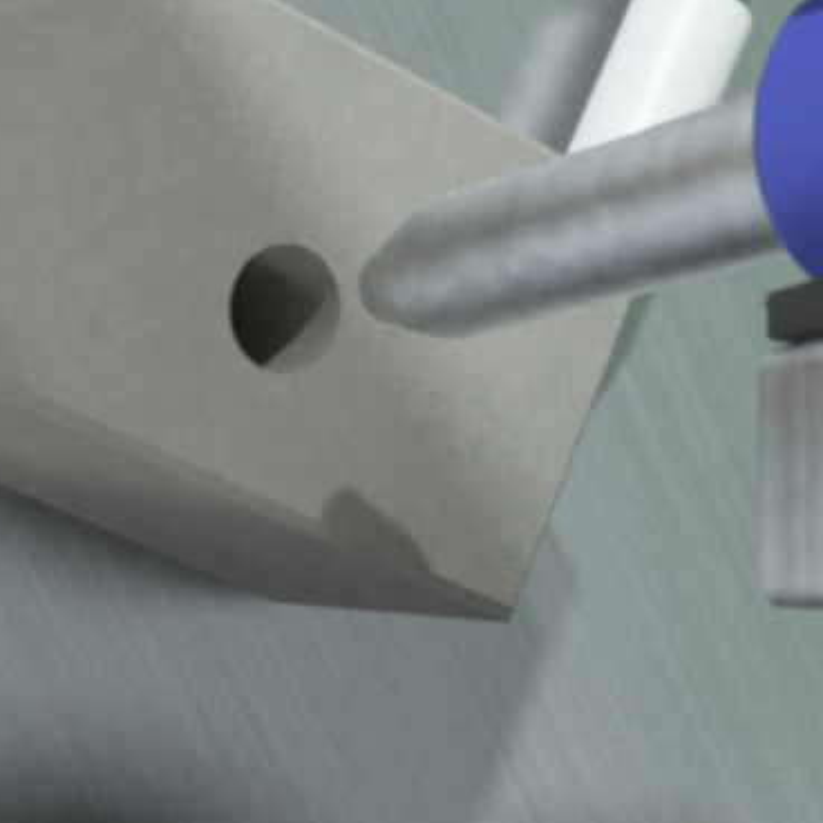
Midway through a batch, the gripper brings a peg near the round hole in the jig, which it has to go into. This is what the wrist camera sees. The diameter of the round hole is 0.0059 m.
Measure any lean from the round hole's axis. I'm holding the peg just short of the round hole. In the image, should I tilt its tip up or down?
Up
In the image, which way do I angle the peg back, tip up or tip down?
Tip up
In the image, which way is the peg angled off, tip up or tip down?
Tip down
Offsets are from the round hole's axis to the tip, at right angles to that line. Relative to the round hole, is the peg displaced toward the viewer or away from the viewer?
Toward the viewer
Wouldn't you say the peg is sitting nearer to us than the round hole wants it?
Yes
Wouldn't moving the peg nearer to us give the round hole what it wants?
No
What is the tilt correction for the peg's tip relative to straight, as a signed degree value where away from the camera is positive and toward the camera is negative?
+10°
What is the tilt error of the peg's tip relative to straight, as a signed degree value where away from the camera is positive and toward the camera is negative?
-10°
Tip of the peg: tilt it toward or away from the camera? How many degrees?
Away, 10°
